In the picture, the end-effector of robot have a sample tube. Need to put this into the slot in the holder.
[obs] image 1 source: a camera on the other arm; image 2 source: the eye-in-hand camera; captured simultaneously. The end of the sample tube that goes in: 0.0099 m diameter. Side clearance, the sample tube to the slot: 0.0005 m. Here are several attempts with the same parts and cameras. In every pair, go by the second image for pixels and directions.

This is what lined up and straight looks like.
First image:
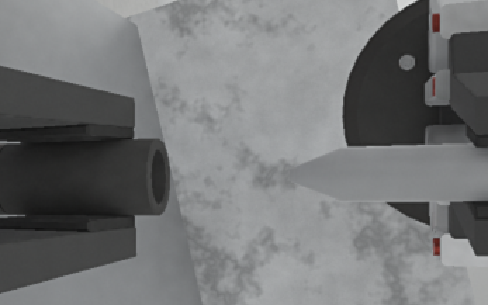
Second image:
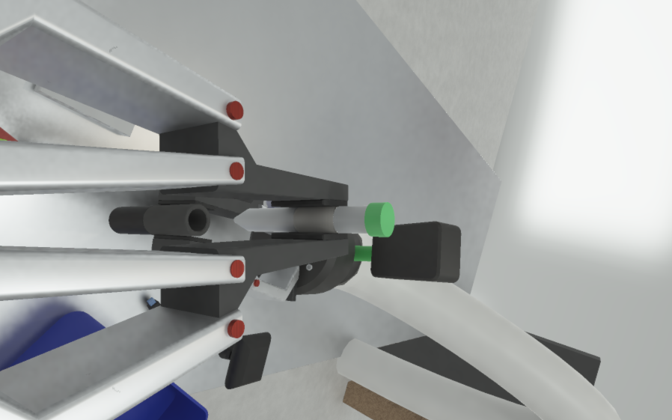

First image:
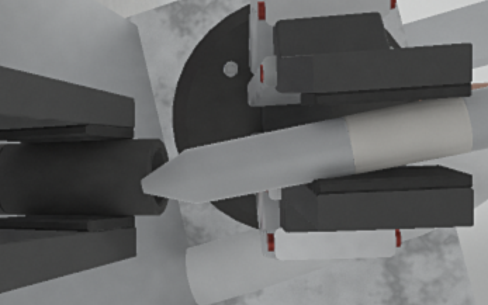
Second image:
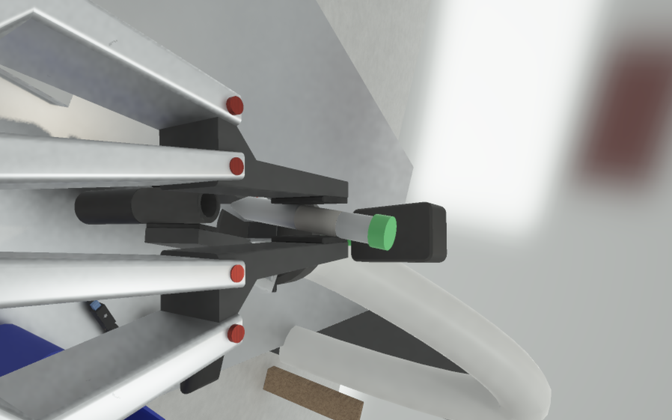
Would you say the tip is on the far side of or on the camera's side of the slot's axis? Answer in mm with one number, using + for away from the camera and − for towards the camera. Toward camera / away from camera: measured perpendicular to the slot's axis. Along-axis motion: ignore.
14.9

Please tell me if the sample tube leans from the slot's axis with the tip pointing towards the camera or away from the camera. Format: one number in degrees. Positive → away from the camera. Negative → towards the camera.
10

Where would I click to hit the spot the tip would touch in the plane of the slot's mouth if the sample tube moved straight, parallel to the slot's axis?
(230, 205)
